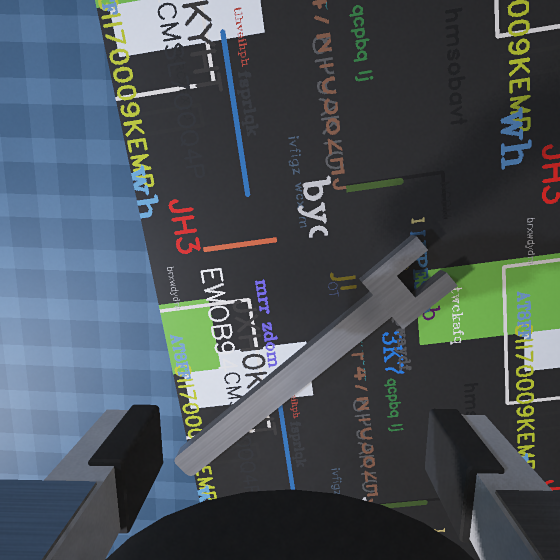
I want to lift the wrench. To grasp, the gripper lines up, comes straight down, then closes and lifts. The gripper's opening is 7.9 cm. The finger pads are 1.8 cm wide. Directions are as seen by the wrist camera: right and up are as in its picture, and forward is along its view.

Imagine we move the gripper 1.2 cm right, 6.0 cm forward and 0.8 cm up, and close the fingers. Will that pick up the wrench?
No.

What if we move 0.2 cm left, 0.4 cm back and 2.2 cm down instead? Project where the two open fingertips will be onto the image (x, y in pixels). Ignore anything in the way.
(149, 516) and (423, 522)

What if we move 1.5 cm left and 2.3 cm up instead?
(112, 359) and (376, 361)

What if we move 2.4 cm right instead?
(240, 435) and (506, 439)

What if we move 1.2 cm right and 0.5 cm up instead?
(201, 419) and (466, 423)

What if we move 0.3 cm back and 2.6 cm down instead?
(159, 525) and (429, 532)

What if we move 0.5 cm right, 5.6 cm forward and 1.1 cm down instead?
(210, 410) and (389, 413)

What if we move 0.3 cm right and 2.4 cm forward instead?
(189, 408) and (408, 411)
